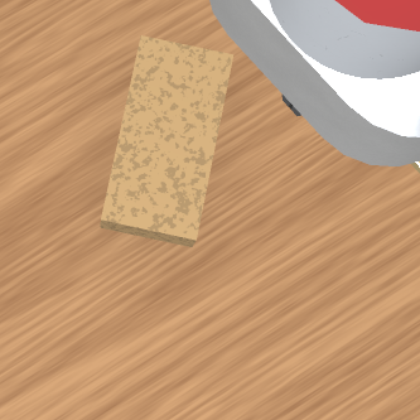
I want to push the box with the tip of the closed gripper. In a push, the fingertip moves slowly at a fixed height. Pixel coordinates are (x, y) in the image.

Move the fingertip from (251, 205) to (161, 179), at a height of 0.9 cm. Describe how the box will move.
It slides, and turns clockwise by about 25° (seen from above).
